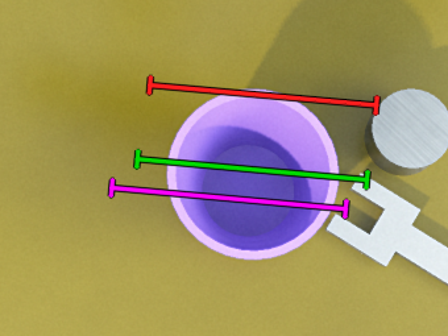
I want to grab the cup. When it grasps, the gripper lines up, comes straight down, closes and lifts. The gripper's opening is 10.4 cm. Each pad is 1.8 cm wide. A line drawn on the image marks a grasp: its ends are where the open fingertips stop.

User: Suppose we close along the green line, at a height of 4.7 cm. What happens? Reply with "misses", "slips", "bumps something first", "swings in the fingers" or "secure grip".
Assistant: secure grip
